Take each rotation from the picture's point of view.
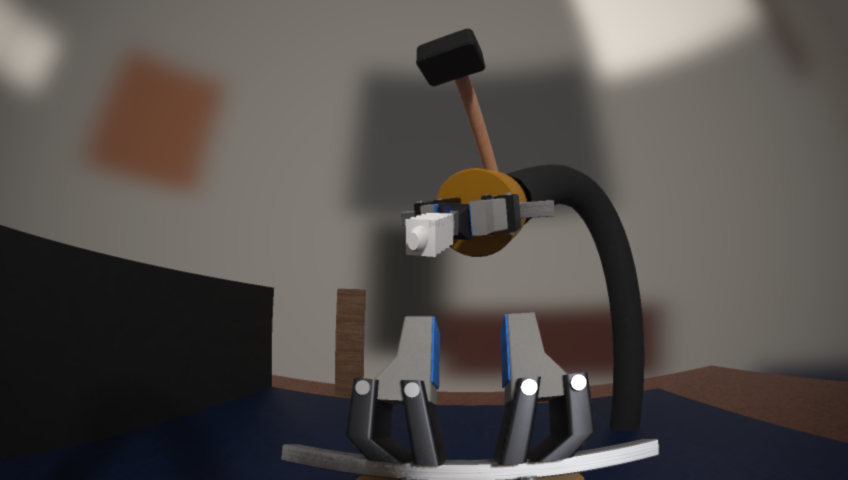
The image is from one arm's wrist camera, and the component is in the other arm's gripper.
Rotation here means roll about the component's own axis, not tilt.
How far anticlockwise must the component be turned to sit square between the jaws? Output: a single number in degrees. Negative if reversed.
6
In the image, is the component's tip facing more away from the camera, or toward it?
Toward
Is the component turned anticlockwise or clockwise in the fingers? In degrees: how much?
Clockwise, 6°
